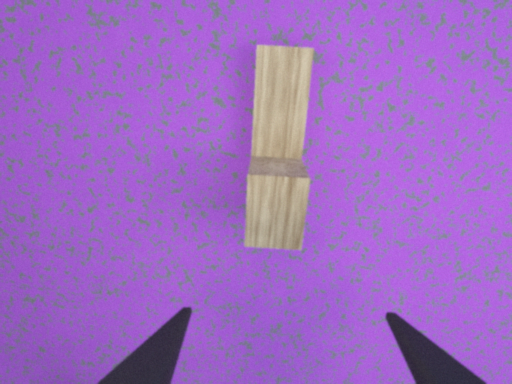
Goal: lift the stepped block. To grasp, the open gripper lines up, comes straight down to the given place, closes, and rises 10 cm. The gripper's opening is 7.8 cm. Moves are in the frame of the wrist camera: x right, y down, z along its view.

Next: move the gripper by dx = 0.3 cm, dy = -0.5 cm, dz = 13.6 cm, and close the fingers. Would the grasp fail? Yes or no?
Yes

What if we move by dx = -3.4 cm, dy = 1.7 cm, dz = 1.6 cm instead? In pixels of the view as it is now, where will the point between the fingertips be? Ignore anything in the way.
[209, 334]
